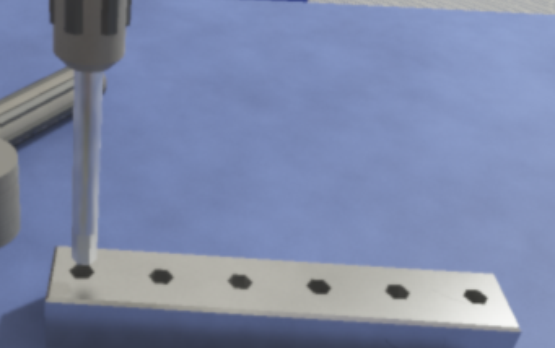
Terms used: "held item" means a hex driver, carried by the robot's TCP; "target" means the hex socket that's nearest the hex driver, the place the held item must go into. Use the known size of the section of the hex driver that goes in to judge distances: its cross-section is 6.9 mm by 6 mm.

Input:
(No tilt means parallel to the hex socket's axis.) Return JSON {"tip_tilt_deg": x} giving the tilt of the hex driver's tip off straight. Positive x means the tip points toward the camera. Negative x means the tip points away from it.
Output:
{"tip_tilt_deg": 4.4}
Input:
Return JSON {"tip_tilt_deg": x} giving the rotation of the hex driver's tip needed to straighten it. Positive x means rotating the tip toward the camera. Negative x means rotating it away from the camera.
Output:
{"tip_tilt_deg": -4.4}
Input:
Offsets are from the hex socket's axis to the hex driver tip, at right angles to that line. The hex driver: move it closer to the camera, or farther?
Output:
Farther
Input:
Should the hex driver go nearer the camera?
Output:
No
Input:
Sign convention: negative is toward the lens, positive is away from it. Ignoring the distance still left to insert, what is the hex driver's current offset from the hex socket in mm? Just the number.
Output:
-3
